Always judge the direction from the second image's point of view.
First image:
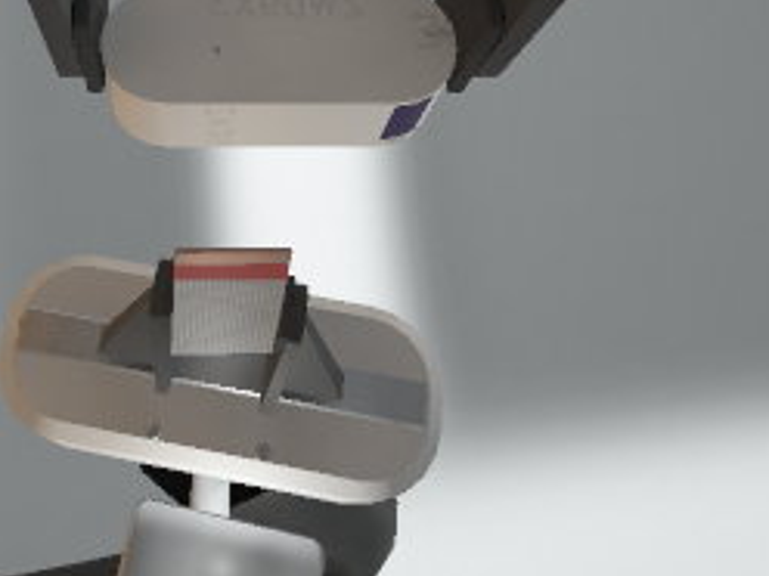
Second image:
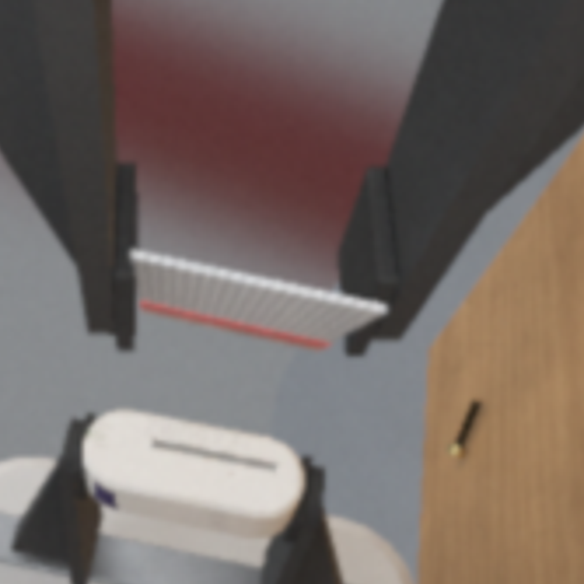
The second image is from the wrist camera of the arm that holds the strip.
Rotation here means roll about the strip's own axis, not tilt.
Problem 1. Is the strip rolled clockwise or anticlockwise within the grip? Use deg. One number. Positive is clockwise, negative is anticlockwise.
12
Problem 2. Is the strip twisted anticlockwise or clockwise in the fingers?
Clockwise
